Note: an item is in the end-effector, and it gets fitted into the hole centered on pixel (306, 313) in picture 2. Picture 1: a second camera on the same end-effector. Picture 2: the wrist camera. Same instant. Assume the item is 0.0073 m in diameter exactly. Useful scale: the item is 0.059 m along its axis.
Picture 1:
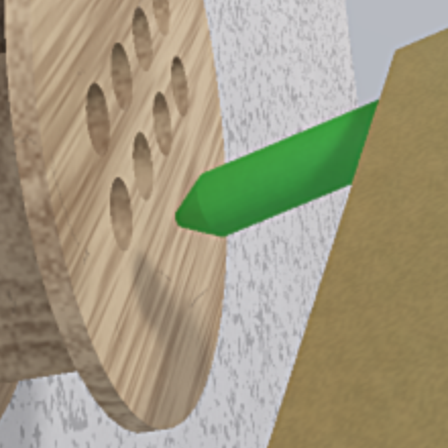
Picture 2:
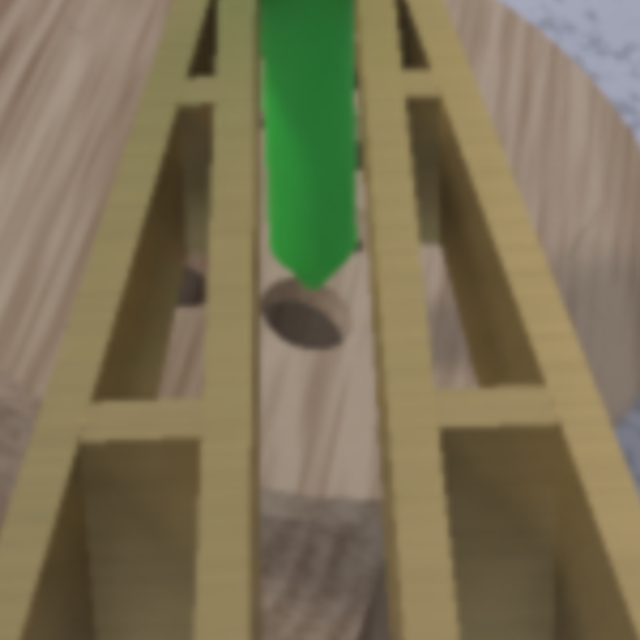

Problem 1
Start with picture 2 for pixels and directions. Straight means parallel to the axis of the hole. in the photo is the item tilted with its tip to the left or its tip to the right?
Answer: right

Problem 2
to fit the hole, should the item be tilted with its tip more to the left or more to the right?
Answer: left

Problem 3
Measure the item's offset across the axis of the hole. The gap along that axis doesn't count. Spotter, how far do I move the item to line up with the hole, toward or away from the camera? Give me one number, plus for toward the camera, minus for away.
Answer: -4.6 mm

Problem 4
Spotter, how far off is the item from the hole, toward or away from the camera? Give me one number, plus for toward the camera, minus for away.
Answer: +4.6 mm

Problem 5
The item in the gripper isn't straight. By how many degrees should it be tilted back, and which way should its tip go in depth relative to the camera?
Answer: 3.9°, tip toward the camera

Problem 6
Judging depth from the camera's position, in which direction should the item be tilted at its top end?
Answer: Away from the camera's position

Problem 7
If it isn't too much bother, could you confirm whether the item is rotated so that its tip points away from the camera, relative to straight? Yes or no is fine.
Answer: Yes
